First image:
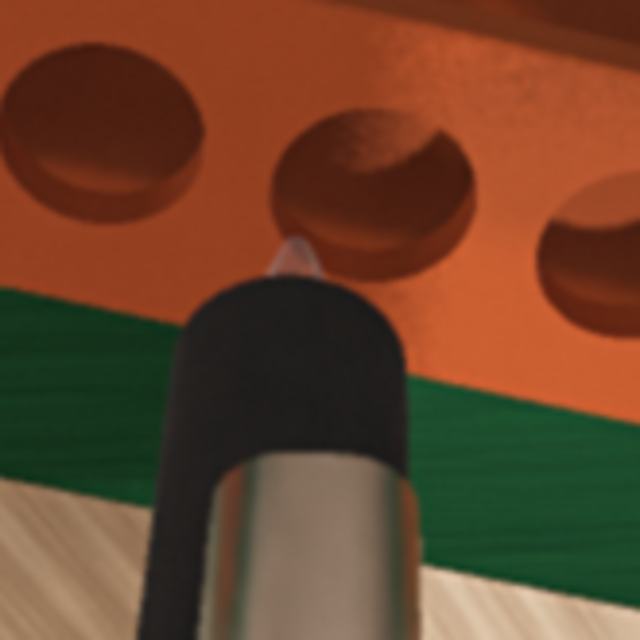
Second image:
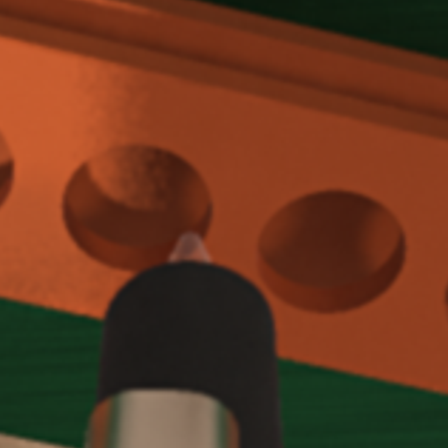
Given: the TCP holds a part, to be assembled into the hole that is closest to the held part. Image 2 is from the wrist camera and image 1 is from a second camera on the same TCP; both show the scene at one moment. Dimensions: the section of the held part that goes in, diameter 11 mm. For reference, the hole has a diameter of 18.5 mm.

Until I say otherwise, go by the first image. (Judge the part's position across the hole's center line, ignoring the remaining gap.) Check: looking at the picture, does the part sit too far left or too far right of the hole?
Too far left
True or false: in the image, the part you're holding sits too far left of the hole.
True
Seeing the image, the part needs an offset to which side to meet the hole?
The right
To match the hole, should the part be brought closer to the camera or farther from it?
Closer
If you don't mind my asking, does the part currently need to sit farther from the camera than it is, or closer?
closer
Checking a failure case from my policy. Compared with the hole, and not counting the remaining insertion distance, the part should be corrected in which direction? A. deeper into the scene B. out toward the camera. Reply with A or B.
B
